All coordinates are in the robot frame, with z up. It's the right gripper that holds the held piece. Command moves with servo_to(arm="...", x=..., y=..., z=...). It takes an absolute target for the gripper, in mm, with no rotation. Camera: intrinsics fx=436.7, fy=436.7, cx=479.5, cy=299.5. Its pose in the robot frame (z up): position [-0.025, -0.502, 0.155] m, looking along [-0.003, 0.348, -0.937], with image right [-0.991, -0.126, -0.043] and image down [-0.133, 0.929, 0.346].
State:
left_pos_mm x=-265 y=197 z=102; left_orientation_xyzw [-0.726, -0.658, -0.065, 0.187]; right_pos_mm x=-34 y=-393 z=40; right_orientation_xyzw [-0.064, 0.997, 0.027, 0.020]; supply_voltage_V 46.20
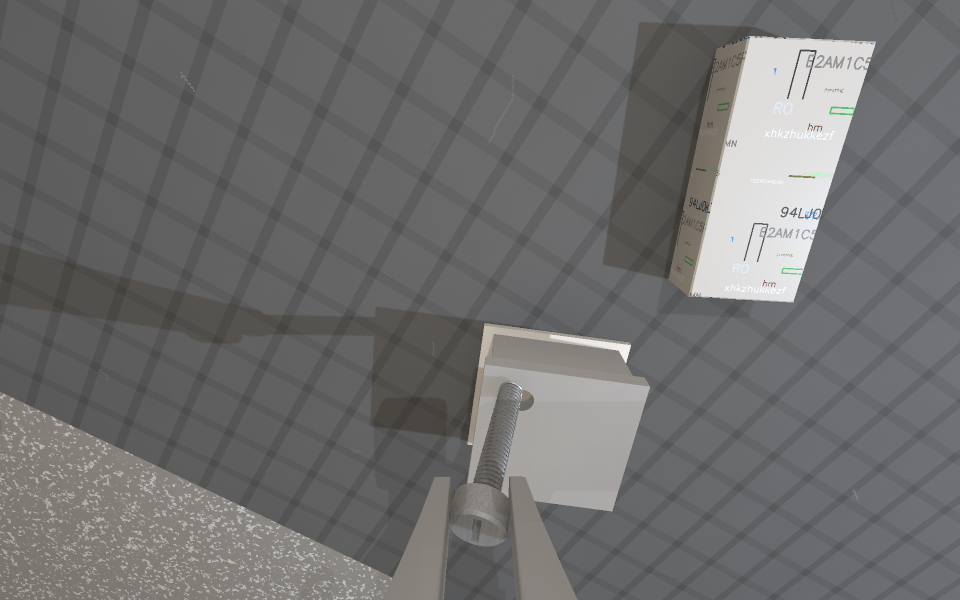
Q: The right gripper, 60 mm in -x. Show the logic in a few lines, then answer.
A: Now at x=-34 y=-393 z=40
Move by x=-60 y=0 z=0
x: -34 - 60 = -94
y: -393 + 0 = -393
z: 40 + 0 = 40
Final answer: servo_to(arm="right", x=-94, y=-393, z=40)
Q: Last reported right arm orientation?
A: [-0.064, 0.997, 0.027, 0.020]
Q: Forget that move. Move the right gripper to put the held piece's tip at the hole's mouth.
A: servo_to(arm="right", x=-39, y=-387, z=38)
